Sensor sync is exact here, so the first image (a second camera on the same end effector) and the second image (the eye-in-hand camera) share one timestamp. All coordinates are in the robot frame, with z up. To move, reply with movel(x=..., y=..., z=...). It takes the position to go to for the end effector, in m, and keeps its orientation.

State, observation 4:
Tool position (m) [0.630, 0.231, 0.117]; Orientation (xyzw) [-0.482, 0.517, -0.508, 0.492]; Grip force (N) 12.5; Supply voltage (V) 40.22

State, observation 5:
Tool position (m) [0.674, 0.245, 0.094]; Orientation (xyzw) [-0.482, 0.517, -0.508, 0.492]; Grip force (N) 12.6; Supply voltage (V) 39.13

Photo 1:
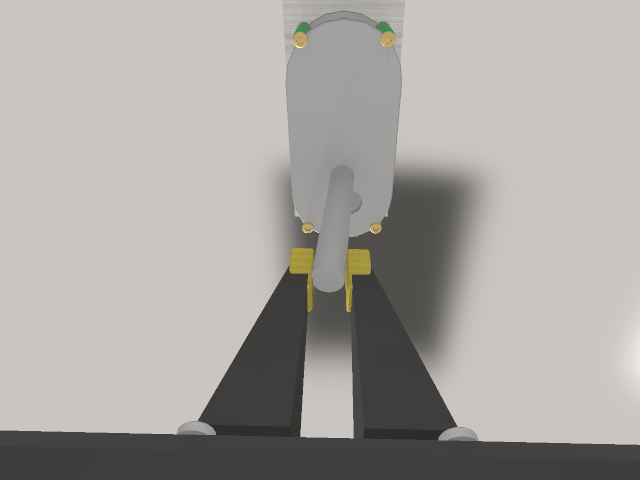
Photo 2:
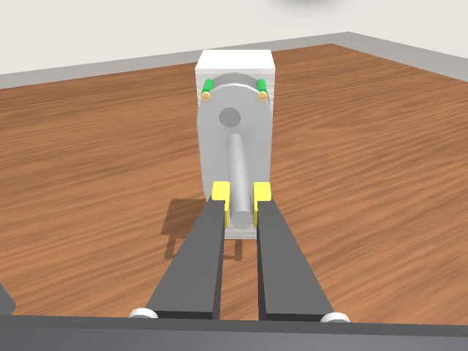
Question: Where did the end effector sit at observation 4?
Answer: [0.630, 0.231, 0.117]

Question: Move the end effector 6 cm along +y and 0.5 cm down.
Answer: movel(x=0.674, y=0.305, z=0.089)
